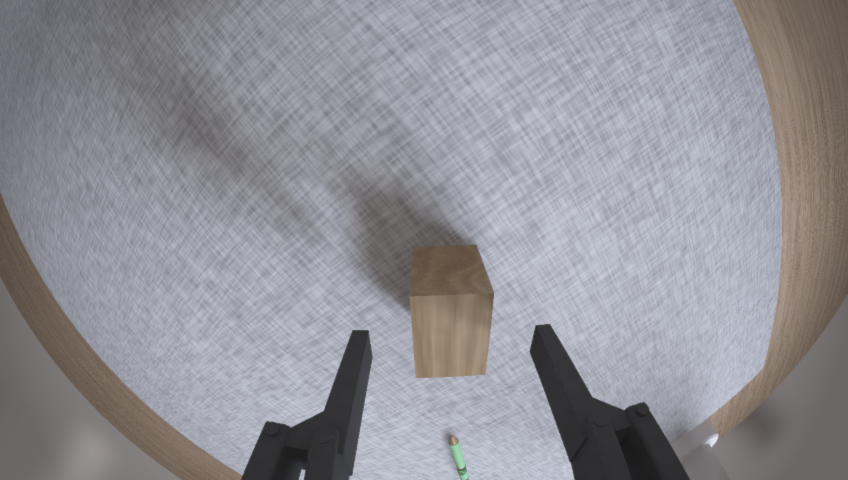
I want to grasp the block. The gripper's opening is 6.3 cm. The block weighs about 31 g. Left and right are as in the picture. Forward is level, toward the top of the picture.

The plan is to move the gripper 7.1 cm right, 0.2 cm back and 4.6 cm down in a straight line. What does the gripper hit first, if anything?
The block
